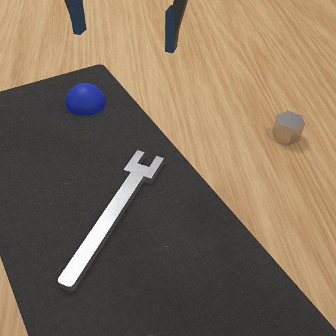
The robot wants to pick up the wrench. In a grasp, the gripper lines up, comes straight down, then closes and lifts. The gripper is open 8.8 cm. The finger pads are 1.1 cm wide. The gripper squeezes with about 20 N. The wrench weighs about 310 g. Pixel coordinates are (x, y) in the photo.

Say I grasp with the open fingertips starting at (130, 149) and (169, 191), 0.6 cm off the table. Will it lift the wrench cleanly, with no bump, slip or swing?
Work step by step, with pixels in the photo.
Way in: clear.
The fingers overlap it by 0.4 cm from their tips.
Width at the pads: 4.8 cm
Once gripped, the pads press on it about 20° from head-on.
Weight: about 310 g
Center of mass: (117, 207), 7.3 cm horizontally from the middle of where it's gripped
That's more twist than the pads can resist.
Answer: No
